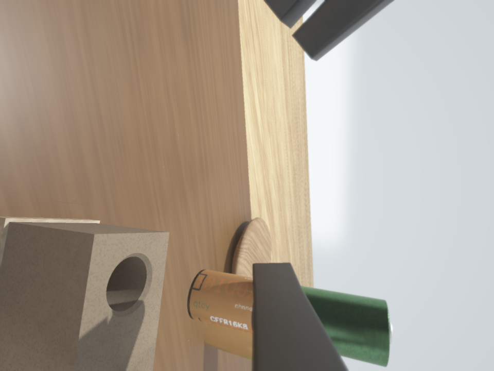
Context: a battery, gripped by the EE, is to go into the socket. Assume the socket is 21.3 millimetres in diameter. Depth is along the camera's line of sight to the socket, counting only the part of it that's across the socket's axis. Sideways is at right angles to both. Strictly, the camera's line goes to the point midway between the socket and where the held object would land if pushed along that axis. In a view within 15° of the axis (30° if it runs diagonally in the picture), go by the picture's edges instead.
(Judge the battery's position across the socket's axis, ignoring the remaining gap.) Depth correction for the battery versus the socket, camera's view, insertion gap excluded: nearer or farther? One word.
nearer
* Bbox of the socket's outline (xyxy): [109, 257, 149, 312]
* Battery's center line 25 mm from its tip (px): (260, 306)
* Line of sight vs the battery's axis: 63°
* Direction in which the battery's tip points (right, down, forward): [-0.93, -0.04, 0.36]
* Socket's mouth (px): (131, 283)
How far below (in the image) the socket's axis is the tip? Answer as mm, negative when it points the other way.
-1.8
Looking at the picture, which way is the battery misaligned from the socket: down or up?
Up
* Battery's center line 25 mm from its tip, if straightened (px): (260, 306)
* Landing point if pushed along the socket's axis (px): (142, 281)
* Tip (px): (199, 293)
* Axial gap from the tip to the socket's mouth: 27.8 mm
